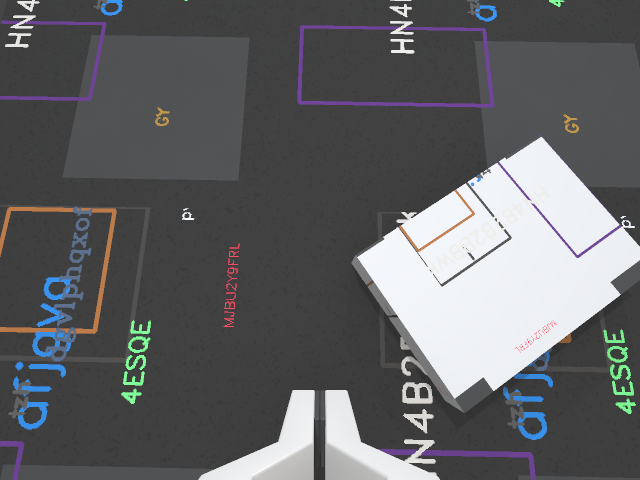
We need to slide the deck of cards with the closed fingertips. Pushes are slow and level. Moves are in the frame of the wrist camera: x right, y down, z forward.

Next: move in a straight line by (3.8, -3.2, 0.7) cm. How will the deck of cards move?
It slides along with almost no turn.
